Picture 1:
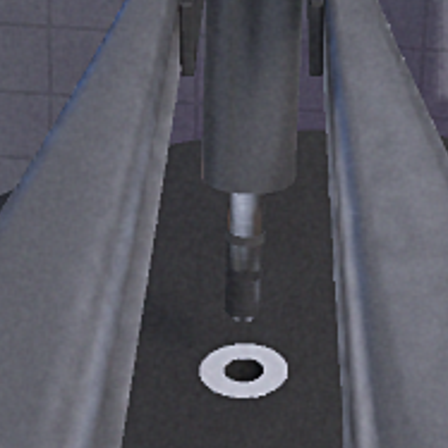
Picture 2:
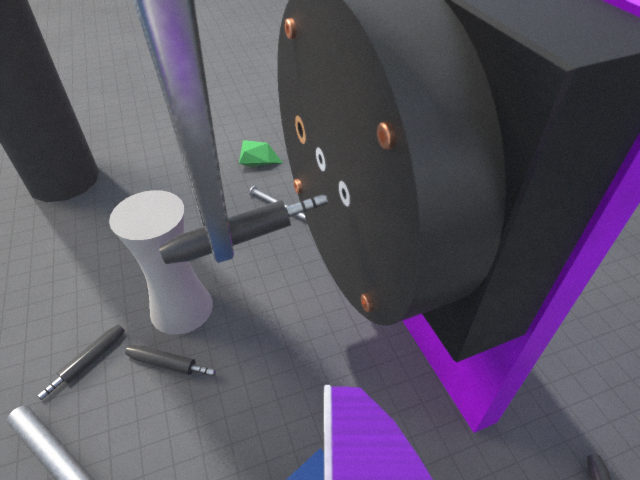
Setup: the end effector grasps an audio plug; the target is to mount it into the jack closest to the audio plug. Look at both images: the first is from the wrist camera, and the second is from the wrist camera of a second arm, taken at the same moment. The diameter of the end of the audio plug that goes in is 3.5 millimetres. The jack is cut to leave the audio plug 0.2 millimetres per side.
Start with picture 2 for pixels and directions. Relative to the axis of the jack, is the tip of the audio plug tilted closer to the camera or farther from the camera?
Closer

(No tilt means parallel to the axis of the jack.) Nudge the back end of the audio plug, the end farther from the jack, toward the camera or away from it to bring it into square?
Toward the camera

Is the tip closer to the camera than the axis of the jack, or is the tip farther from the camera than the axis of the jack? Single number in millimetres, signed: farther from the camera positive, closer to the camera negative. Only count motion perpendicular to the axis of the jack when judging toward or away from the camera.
-0.1
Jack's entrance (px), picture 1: (243, 370)
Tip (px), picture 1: (242, 315)
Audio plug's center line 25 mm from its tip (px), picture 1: (252, 63)
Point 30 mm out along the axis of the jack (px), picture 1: (240, 86)
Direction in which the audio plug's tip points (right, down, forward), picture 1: [-0.04, 0.98, 0.19]
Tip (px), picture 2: (326, 198)
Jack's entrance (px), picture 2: (344, 193)
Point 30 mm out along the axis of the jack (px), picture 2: (255, 218)
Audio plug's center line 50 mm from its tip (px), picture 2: (175, 251)
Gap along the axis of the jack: 6.2 mm
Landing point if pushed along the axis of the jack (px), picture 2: (344, 193)
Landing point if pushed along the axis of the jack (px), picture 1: (243, 370)
